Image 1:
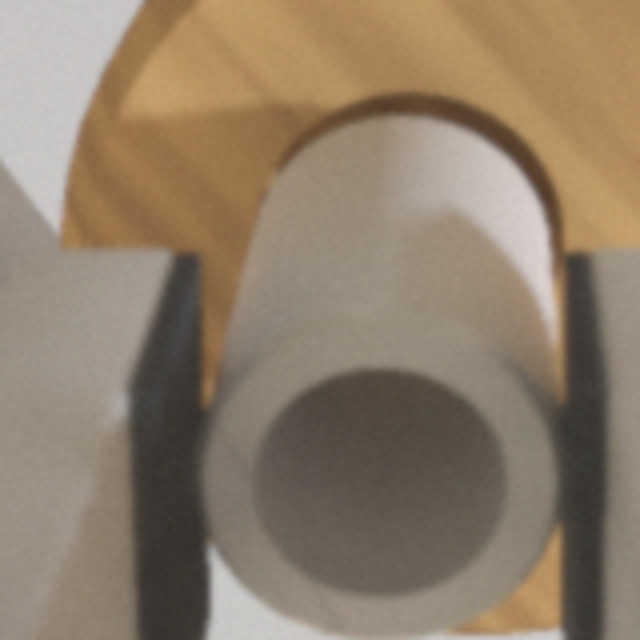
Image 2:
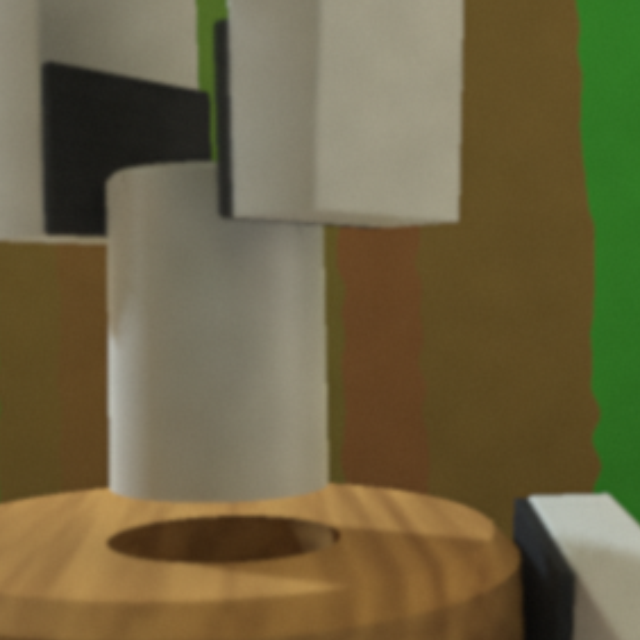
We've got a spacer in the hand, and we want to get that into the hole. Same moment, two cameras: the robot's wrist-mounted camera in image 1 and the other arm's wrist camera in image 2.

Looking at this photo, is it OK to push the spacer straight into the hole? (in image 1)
No. Shift the spacer 1.0 mm away from the viewer. Then push it straight in.
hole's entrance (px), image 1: (410, 238)
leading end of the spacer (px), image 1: (401, 255)
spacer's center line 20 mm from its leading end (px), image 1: (388, 393)
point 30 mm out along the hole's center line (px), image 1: (394, 444)
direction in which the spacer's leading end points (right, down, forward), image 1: [-0.01, -0.23, 0.97]
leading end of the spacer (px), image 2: (219, 484)
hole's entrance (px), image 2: (224, 536)
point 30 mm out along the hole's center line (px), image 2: (216, 234)
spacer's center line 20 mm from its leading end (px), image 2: (216, 280)
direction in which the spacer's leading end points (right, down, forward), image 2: [0.02, 1.00, -0.05]
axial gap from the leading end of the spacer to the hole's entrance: 5.3 mm
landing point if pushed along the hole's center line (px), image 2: (221, 539)
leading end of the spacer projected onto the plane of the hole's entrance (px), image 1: (403, 225)
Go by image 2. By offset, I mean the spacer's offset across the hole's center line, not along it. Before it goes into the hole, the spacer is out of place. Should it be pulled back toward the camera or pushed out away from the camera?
Pushed out
